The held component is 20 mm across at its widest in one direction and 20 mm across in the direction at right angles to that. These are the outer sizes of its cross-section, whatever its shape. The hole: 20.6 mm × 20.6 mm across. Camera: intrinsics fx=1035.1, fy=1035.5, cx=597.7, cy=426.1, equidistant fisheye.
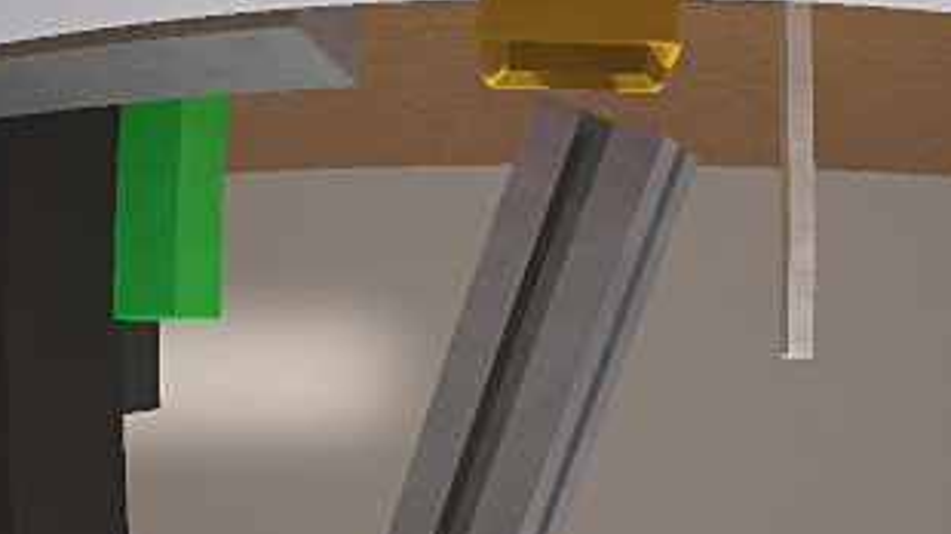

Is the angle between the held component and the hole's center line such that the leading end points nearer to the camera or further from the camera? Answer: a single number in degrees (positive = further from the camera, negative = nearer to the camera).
-7.4
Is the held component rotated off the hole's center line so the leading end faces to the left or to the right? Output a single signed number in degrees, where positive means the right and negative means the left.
18.5
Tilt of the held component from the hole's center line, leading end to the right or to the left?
Right
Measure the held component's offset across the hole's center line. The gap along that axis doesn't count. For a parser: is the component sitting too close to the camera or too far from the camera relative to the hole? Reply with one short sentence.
It is too far from the camera.
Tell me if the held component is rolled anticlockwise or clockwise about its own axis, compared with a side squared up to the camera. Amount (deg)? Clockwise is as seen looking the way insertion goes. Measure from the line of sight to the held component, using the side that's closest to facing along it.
Anticlockwise, 20.9°
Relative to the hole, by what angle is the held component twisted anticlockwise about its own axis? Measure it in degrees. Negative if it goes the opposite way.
22.1
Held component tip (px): [622, 127]
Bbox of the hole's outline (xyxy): [501, 45, 655, 86]
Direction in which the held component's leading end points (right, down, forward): [0.34, -0.92, -0.20]
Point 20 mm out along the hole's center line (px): [572, 203]
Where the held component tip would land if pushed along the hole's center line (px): [623, 79]
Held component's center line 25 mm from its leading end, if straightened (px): [618, 294]
